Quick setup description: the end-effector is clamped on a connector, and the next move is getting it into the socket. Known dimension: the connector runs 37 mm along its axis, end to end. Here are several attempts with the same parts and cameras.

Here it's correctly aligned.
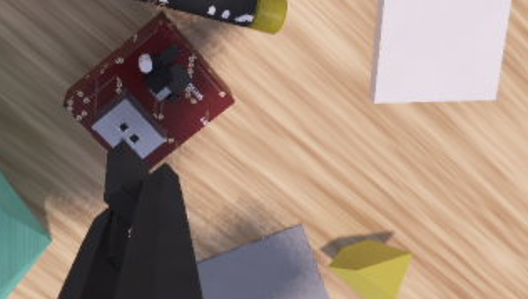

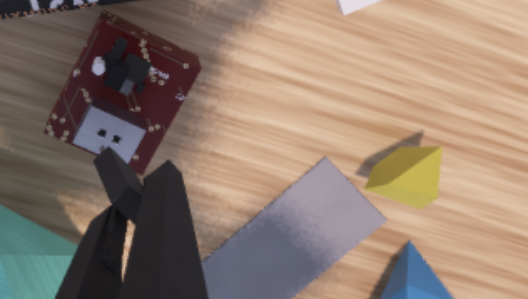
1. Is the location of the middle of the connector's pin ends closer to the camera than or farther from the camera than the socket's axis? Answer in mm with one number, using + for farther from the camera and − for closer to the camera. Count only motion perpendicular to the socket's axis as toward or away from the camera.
0.4

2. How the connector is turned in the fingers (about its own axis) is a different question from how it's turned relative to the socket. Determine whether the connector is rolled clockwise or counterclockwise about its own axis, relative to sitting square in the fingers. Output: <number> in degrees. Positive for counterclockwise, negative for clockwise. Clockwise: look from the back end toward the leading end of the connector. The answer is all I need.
-1
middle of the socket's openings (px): (109, 136)
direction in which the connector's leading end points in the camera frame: [-0.28, -0.23, 0.93]
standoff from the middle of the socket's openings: 11.7 mm

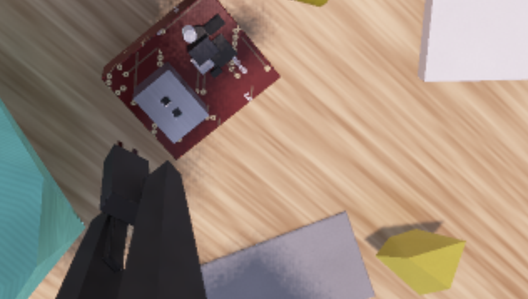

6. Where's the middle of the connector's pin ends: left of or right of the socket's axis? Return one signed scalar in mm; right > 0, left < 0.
-13.8

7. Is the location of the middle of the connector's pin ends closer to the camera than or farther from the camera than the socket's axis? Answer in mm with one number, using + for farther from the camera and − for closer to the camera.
11.4

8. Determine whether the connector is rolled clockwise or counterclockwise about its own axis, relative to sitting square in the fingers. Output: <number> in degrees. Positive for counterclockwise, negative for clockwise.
20
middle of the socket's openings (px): (171, 107)
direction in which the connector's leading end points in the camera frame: [-0.07, -0.29, 0.95]
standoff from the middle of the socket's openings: 2.0 mm

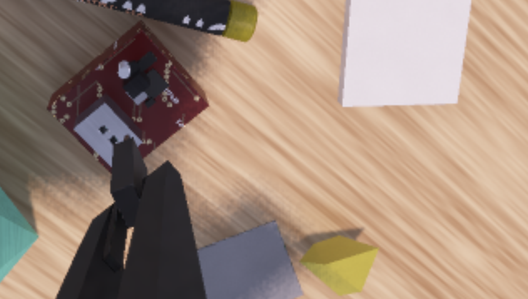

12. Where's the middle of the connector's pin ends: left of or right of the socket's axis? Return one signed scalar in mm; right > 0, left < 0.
7.2

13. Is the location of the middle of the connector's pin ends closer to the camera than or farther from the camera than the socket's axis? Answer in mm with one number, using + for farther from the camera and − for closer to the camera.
-6.9

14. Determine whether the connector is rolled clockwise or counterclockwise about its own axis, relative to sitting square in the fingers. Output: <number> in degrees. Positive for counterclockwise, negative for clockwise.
-19
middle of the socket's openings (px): (108, 135)
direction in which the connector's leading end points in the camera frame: [-0.07, -0.29, 0.95]
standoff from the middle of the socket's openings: 21.4 mm

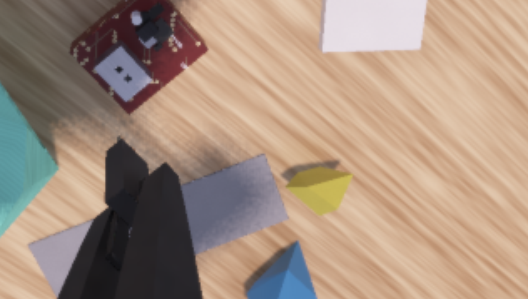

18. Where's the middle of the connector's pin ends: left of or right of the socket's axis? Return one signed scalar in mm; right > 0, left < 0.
0.1

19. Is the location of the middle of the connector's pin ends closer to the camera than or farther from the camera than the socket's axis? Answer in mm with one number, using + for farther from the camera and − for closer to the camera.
0.0

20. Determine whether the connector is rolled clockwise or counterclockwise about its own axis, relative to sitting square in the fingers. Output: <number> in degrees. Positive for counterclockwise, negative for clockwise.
0
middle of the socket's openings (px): (123, 74)
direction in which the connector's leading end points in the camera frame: [-0.10, -0.32, 0.94]
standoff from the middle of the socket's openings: 61.2 mm

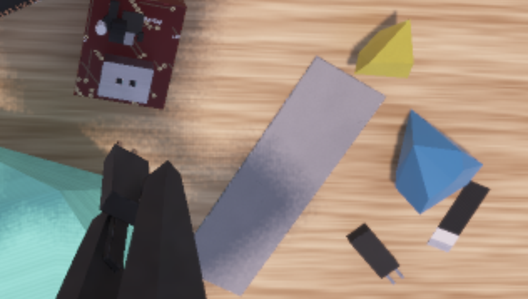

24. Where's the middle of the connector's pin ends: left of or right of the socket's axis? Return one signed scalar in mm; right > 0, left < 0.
-0.2

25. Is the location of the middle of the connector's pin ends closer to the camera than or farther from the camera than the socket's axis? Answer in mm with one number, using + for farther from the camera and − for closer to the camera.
1.3

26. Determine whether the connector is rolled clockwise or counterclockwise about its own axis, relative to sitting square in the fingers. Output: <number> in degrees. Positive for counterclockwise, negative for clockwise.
19
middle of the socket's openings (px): (125, 82)
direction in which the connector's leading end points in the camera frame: [-0.07, -0.29, 0.95]
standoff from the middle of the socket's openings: 51.8 mm

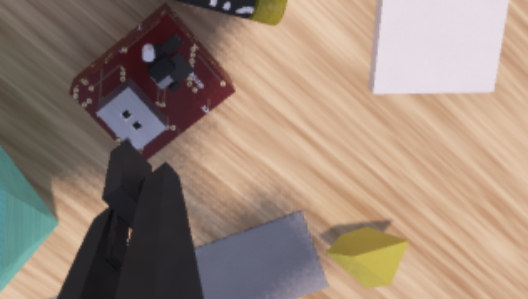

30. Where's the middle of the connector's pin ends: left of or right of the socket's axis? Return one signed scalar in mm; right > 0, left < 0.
0.9

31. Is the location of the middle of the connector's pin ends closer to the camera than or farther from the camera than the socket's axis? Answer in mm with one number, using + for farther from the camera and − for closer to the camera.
0.9

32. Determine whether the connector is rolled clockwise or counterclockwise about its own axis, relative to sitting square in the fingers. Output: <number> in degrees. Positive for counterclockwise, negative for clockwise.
0
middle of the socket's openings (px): (131, 120)
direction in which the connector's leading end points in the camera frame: [-0.02, -0.28, 0.96]
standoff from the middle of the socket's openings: 16.7 mm

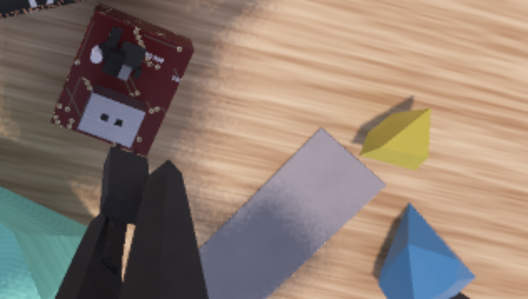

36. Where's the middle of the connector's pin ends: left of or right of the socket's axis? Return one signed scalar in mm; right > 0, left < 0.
5.0

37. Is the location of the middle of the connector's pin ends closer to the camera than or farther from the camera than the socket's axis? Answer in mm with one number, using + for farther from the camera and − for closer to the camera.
-1.0

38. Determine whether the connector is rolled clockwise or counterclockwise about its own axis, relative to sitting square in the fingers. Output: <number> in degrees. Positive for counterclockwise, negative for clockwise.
29
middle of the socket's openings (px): (111, 120)
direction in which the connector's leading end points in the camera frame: [-0.07, -0.29, 0.95]
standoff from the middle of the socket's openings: 23.3 mm
